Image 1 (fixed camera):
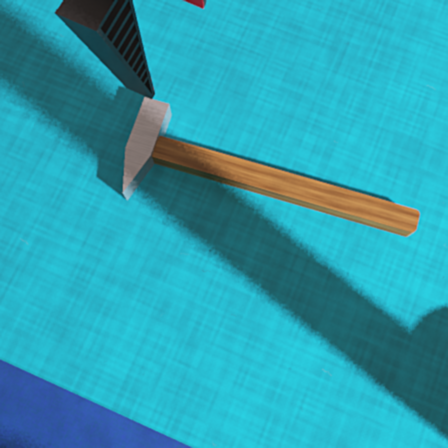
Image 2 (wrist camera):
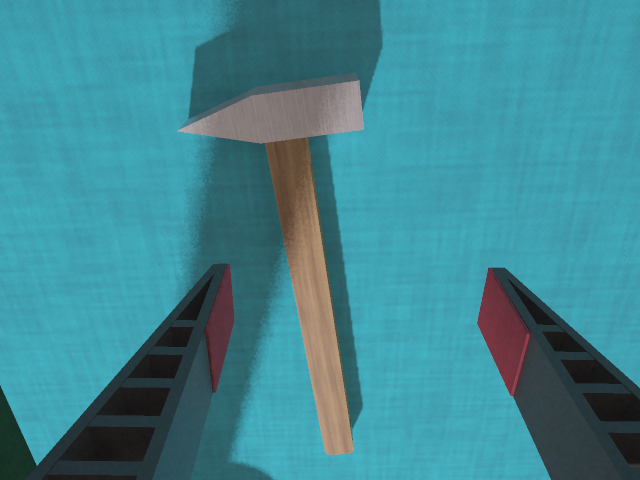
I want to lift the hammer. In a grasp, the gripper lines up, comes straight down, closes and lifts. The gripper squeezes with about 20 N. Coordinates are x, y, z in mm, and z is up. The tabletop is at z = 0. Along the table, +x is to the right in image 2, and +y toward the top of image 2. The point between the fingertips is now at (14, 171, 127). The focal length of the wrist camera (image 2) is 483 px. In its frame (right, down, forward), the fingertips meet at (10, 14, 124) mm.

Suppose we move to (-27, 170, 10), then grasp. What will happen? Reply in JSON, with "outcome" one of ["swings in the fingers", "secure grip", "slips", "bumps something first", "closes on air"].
{"outcome": "secure grip"}

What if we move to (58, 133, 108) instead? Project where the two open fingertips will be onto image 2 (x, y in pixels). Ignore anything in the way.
(384, 357) and (580, 359)
